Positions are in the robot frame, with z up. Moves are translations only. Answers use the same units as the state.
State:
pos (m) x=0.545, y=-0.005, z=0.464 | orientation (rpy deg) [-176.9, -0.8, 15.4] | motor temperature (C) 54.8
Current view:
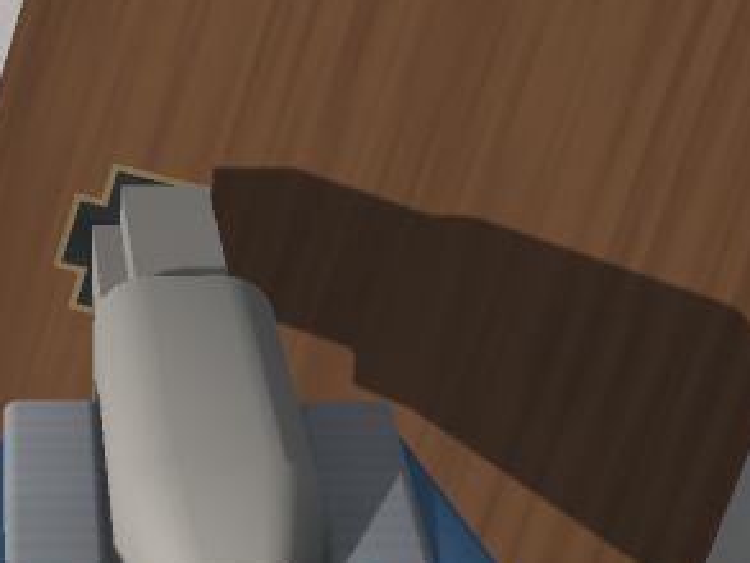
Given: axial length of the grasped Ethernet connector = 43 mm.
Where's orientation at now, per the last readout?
[-176.9, -0.8, 15.4]
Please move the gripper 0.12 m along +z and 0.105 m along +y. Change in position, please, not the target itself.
x=0.000, y=0.105, z=0.120
